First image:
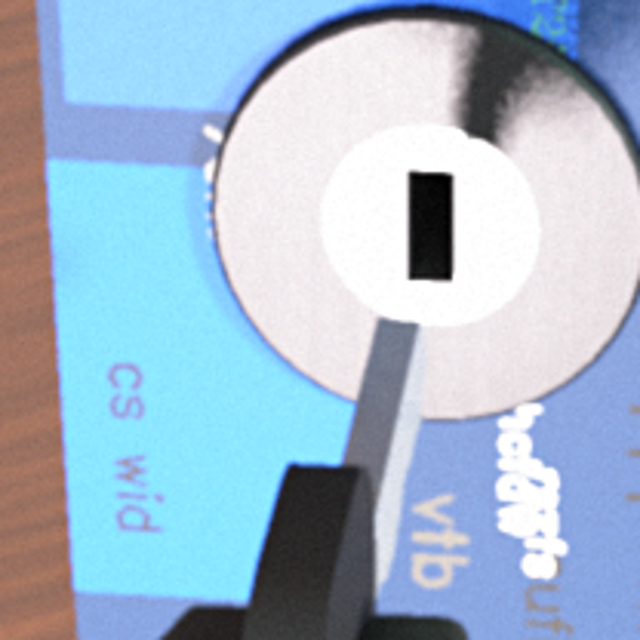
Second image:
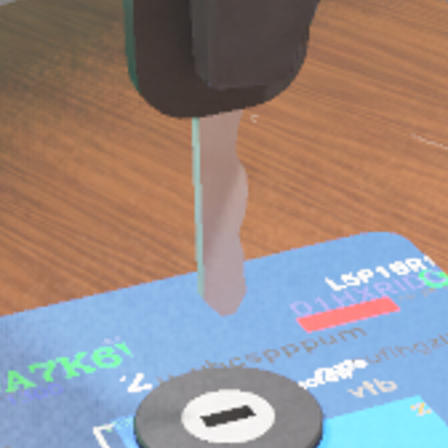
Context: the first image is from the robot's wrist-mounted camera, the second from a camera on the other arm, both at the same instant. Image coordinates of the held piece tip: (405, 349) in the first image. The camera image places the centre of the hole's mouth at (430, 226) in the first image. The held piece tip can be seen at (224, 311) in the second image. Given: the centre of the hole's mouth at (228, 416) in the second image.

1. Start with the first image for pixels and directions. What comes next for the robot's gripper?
It's lined up and straight, so guide it straight in.
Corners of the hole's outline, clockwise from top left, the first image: (404, 167), (456, 170), (456, 284), (404, 282)
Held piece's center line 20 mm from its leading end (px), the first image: (363, 524)
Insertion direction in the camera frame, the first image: [0.00, -0.53, 0.85]
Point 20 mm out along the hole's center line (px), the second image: (225, 291)
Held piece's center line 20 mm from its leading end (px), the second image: (221, 175)
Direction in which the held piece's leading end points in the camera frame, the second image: [0.05, 0.84, 0.53]
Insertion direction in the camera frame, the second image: [0.05, 0.84, 0.53]
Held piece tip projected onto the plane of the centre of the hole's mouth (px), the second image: (227, 415)
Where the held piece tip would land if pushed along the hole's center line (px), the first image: (434, 226)
